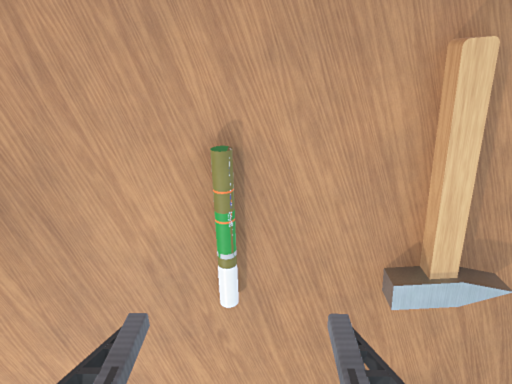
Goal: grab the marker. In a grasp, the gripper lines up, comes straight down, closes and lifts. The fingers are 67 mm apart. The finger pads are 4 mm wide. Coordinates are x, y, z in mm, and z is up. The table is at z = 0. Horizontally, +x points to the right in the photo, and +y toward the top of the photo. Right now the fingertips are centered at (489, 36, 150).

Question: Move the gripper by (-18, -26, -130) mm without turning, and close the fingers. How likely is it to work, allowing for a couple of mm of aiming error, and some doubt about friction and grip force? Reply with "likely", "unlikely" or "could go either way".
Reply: unlikely

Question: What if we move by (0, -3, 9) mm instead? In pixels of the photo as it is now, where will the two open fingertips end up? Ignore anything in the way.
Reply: (143, 343) and (330, 345)

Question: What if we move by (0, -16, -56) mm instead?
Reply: (184, 265) and (307, 265)

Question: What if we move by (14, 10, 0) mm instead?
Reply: (184, 297) and (369, 298)
